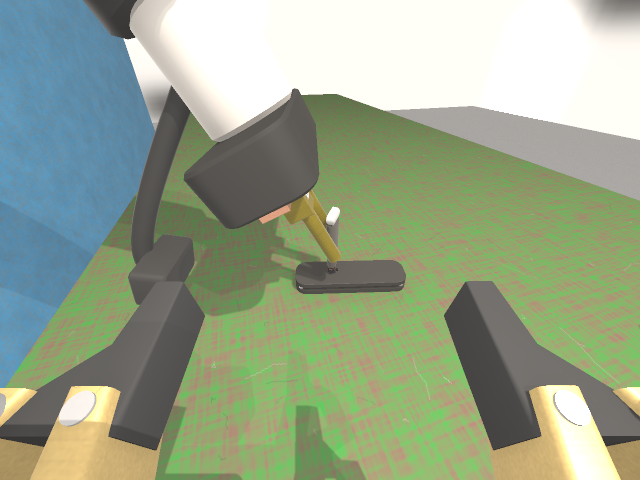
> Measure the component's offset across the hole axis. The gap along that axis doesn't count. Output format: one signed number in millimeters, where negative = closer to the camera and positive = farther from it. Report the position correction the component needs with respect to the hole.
4.4

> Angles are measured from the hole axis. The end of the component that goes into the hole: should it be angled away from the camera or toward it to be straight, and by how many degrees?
Toward the camera, 2.1°

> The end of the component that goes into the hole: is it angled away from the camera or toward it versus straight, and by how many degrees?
Away from the camera, 2.1°

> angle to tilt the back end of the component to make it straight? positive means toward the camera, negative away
-2.1°

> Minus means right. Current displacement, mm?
2.0 mm

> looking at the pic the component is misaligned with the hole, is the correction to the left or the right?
to the right
